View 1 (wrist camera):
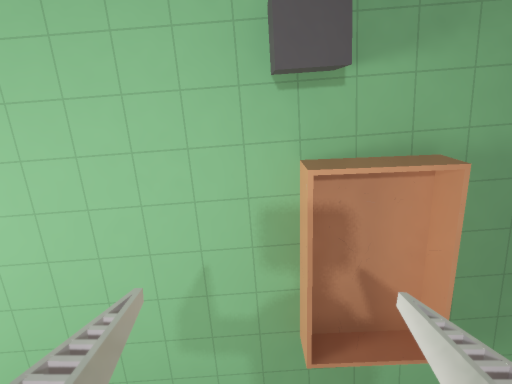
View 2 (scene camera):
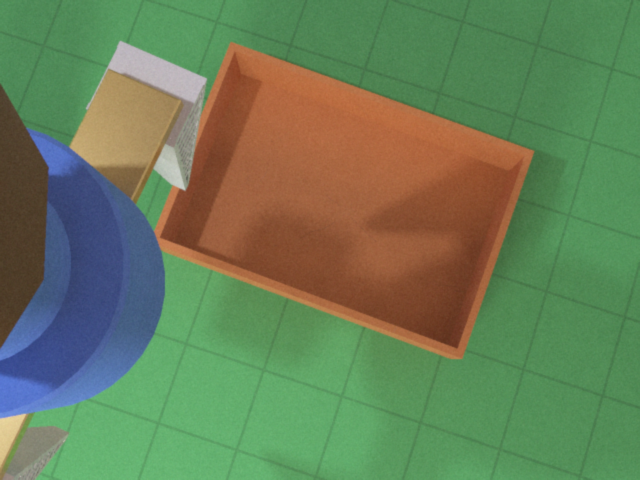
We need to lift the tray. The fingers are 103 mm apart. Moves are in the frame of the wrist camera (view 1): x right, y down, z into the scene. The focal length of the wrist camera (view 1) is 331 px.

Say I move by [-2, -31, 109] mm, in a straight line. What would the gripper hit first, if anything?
Nothing
